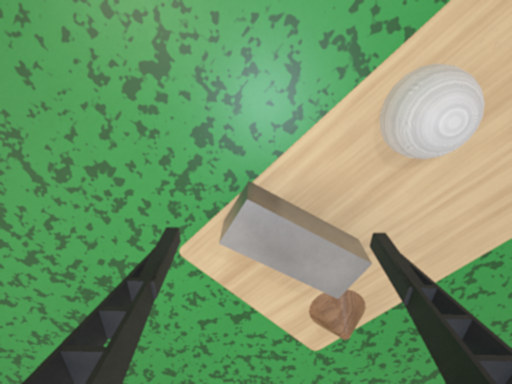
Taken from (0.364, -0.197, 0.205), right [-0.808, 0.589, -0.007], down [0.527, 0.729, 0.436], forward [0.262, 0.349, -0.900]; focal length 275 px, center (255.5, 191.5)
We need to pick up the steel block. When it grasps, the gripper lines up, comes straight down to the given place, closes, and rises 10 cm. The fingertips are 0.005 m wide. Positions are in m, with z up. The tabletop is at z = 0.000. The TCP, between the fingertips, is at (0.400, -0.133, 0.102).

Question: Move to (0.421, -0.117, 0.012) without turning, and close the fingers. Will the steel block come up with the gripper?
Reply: No

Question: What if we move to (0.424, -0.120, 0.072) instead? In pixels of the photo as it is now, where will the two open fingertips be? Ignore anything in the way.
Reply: (178, 239) and (324, 243)

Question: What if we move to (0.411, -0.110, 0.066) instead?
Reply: (207, 234) and (348, 238)

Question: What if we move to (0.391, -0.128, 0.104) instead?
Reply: (202, 236) and (395, 240)

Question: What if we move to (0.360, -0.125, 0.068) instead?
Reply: (261, 172) and (422, 177)

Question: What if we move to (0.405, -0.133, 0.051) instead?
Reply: (195, 191) and (333, 195)

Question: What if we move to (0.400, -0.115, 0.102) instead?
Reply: (206, 260) and (387, 265)

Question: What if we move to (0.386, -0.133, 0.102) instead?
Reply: (204, 218) and (400, 223)
